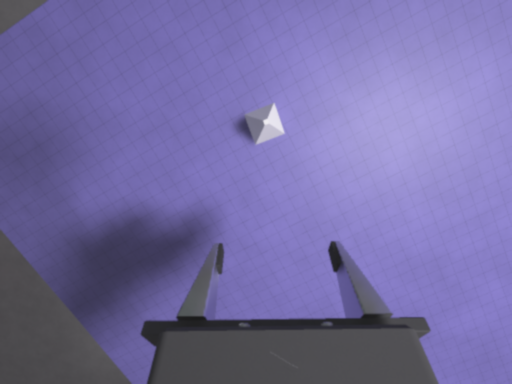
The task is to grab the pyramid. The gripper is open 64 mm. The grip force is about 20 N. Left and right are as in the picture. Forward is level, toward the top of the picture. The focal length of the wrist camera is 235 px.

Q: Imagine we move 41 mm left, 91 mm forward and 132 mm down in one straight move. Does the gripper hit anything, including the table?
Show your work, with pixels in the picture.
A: Path of the gripper's tip: (276, 246) to (229, 110)
Height above the table: 142 mm to 10 mm
After 128 mm, a finger hits the pyramid at (270, 124).
Answer: Yes.

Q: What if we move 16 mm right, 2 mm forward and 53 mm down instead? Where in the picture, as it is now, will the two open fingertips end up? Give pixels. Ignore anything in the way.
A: (251, 214) and (329, 213)

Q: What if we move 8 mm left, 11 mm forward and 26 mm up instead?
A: (199, 250) and (329, 248)

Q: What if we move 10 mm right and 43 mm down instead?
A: (244, 221) and (325, 219)

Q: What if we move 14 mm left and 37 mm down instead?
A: (211, 224) and (296, 223)

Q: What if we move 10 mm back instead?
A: (224, 262) and (327, 260)

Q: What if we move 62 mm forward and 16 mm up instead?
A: (214, 144) and (348, 141)

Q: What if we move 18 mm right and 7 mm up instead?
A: (252, 253) and (363, 251)

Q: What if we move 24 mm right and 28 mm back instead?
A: (263, 287) and (364, 286)
